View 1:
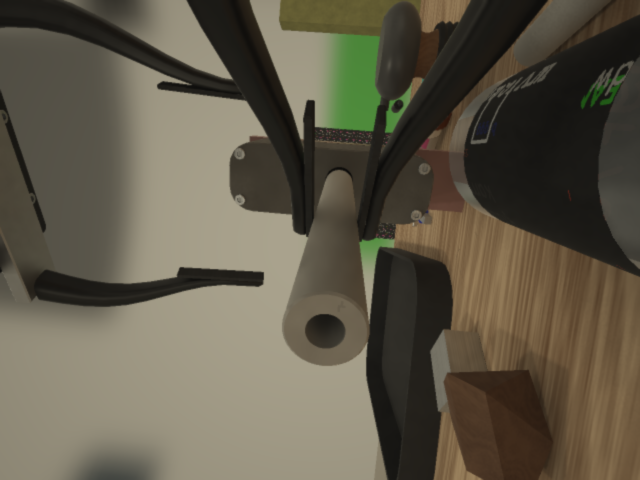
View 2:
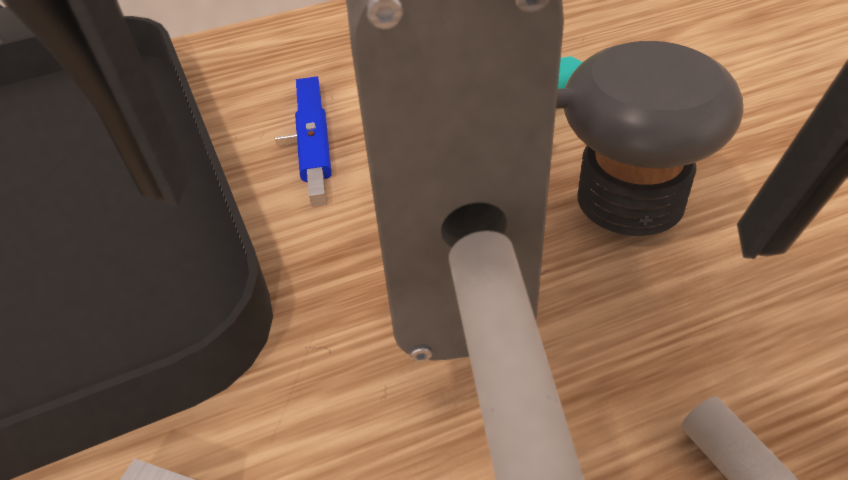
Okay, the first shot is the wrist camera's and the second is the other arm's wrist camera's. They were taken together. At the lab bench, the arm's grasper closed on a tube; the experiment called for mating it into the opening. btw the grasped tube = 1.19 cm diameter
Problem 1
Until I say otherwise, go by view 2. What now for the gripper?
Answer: It's lined up and straight, so push it straight in.
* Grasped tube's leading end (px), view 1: (338, 183)
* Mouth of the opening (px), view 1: (339, 181)
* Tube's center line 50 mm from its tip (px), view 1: (336, 213)
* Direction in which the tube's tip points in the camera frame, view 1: [0.08, -0.34, 0.94]
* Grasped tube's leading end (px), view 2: (481, 254)
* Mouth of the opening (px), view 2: (474, 227)
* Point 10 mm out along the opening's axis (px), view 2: (483, 265)
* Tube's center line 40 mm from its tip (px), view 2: (533, 456)
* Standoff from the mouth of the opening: 7 mm
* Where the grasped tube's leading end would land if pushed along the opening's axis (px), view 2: (474, 227)
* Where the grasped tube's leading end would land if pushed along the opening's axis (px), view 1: (339, 181)

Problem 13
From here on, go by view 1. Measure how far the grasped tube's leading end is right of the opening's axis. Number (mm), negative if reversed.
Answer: 0

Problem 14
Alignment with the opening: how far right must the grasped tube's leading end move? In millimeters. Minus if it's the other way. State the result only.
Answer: 0
